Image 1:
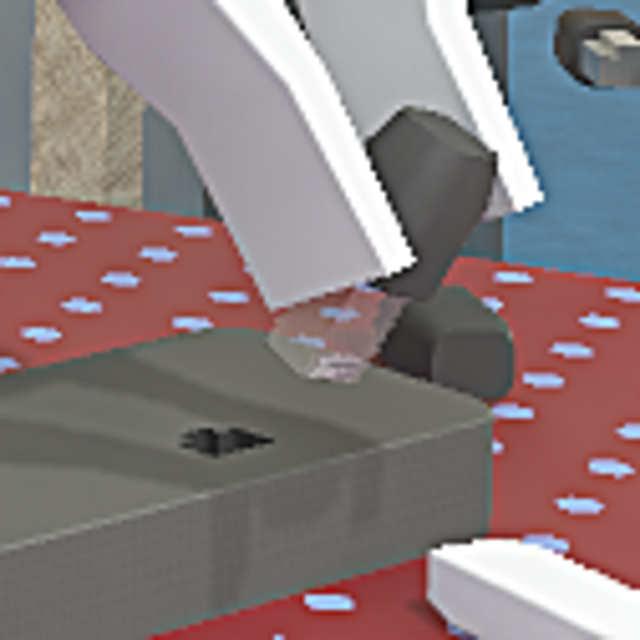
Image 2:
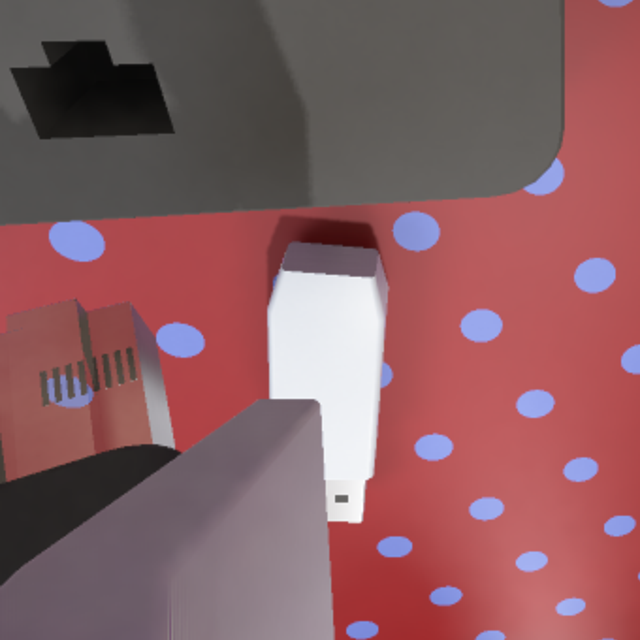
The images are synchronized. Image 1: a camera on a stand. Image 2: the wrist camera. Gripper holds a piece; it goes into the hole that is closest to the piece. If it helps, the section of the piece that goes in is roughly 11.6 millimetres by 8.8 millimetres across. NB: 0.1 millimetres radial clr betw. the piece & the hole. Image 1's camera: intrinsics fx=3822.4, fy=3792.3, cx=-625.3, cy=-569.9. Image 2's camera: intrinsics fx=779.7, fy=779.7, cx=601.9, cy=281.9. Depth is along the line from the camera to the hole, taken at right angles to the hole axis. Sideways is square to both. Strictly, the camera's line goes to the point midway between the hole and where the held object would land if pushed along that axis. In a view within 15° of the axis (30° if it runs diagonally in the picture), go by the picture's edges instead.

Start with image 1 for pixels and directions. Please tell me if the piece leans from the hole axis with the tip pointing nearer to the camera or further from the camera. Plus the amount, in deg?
further, 3°

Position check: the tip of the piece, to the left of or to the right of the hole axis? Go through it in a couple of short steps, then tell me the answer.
Tip at (309, 364), hole at (225, 442)
Gap along the axis ≈ 14.7 mm
Pushed straight in, it lands at (307, 478)
Its miss has a component of 82.9 px to the right
Scale that way ≈ 8.05 px/mm
Offset = 82.9 / 8.05 = 10.3 mm
=> right

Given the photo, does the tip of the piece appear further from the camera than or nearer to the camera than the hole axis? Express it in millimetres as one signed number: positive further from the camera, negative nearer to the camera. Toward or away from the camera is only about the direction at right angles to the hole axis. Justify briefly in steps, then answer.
Image 1: tip at (309, 364), hole at (225, 442)
Image 2: tip at (70, 337), hole at (95, 101)
Let g be the gap along the axis, d the offset away from image 1's camera, and s the offset to the right in image 1
s ≈ 10.3 mm
In image 1 it looks 10.4 mm out along the axis: 0.95 g + 0.3 d = 10.4
In image 2 it looks 17.6 mm out along the axis: 0.51 g - 0.86 d - 0.02 s = 17.6
Solving: g = 14.7 mm, d = -12.0 mm
=> -12.0

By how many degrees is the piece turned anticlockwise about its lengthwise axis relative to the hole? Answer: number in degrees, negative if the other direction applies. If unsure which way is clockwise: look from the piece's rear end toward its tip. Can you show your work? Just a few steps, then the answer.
Across its tip, its midline runs from (286, 343) to (333, 386)
Matched to the hole, that would run from (286, 343) to (333, 386)
So it's rolled about 0°
=> 0

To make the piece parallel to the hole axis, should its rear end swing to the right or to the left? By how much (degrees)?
left, 28°

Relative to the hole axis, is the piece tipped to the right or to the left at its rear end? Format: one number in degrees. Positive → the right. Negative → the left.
28
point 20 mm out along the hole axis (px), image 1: (228, 291)
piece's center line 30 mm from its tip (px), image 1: (430, 168)
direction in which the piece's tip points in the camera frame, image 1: [-0.45, 0.87, 0.20]
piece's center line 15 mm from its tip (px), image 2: (88, 494)
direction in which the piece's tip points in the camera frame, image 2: [-0.41, -0.79, 0.45]
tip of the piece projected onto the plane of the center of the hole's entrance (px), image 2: (125, 247)
